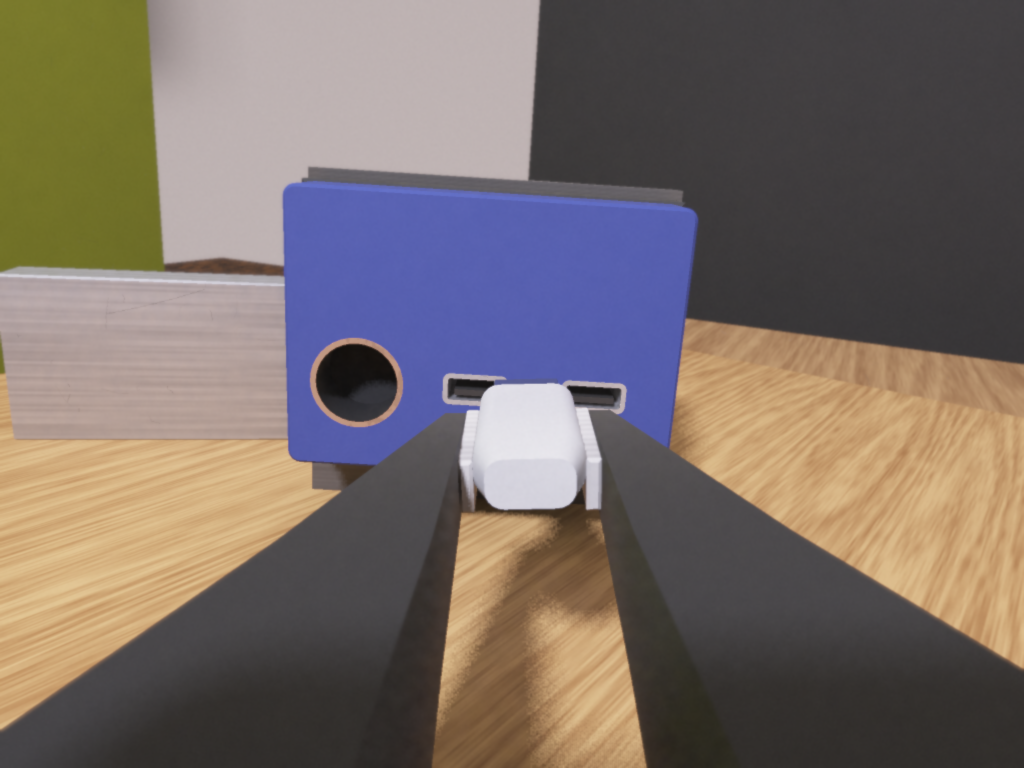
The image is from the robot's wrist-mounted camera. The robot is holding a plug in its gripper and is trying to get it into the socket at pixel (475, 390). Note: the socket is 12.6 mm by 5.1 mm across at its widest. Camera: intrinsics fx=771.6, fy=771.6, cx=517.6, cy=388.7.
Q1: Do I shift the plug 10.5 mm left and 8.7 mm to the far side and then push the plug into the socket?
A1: Not yet. Roll the plug 4.9° clockwise, as seen from its rear end. Then make that move, and push it straight in.

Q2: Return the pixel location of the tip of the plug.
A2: (526, 389)

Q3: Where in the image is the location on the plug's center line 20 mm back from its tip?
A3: (527, 423)

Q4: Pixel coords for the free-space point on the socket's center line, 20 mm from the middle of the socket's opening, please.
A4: (470, 418)

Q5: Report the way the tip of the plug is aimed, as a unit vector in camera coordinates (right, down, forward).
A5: [0.00, -0.28, 0.96]

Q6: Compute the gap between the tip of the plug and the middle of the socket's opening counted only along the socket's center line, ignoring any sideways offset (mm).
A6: 26.4

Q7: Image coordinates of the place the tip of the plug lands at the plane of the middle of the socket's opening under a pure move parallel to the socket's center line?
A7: (524, 356)

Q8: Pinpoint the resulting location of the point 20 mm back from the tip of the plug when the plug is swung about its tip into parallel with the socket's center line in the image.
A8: (527, 423)

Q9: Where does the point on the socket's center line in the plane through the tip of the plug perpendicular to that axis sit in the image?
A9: (468, 428)

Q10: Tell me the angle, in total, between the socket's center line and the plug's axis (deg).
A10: 0.0
